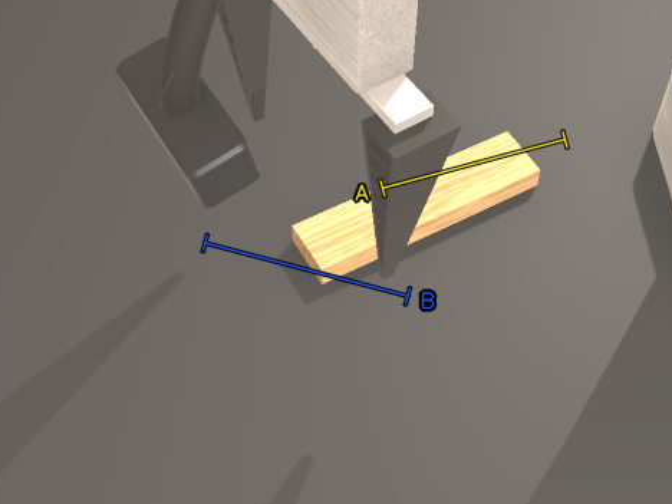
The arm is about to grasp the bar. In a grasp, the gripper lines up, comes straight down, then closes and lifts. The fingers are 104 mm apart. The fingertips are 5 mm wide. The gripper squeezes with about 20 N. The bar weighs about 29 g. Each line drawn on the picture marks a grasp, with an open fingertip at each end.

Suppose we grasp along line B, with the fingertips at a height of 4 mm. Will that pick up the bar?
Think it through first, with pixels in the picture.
Open fingertips: (205, 242) and (407, 296)
Way in: clear.
The fingers overlap it by 9 mm from their tips.
They meet a corner or a slope.
That's too steep for friction to hold.
Answer: No.
